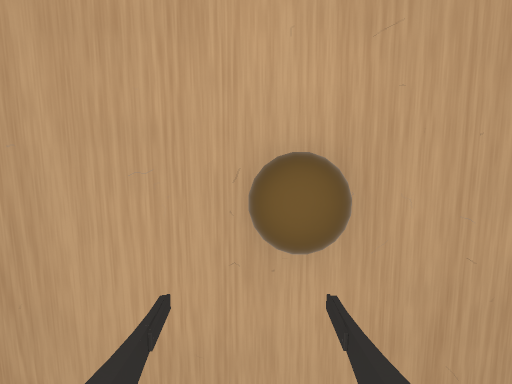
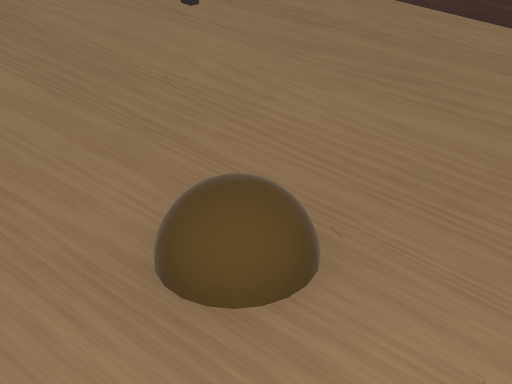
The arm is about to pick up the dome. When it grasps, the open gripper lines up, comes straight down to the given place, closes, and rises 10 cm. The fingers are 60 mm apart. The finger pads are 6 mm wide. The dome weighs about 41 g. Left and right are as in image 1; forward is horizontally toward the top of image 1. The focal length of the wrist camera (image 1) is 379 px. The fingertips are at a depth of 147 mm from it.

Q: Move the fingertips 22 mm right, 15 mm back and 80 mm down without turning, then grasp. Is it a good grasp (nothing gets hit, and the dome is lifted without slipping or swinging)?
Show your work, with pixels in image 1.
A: Open fingertips: (234, 263) and (334, 263)
Their height above the table: 16 mm
Way in: clear.
Between the pads: nothing. They close 3 mm to the side of it.
Answer: No
